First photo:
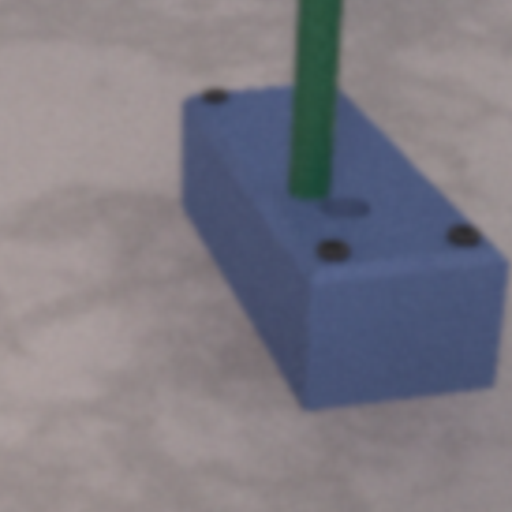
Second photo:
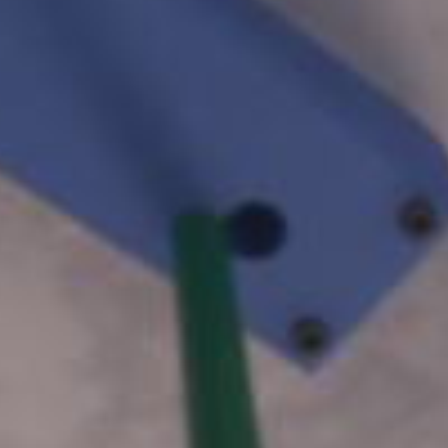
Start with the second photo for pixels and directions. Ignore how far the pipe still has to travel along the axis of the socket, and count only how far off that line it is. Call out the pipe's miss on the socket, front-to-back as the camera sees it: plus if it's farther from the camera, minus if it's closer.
-1.1 mm
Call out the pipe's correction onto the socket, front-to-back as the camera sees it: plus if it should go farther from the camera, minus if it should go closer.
+1.1 mm
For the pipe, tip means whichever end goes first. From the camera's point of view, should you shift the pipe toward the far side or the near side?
The far side
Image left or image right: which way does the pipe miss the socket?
Image left
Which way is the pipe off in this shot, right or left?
It's off to the left.
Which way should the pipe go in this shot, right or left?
It should go right.
